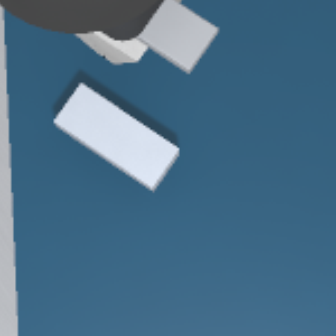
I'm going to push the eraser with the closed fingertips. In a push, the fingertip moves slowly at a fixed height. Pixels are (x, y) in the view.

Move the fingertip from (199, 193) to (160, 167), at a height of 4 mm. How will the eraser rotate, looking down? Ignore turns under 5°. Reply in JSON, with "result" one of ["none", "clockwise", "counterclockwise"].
{"result": "none"}
